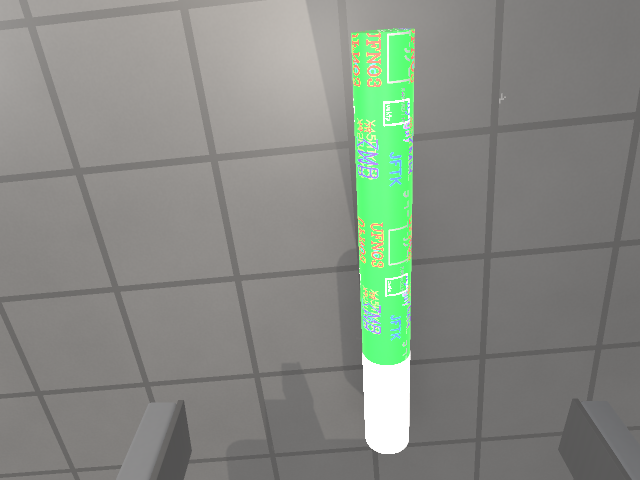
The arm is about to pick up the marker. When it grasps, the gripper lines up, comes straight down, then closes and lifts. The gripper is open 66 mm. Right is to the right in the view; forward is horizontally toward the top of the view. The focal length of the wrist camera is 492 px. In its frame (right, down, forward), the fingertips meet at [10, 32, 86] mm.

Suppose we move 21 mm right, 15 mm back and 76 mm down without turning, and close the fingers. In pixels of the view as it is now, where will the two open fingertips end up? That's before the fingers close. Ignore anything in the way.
[312, 281] and [514, 281]

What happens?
It's held firmly, and lifts cleanly.
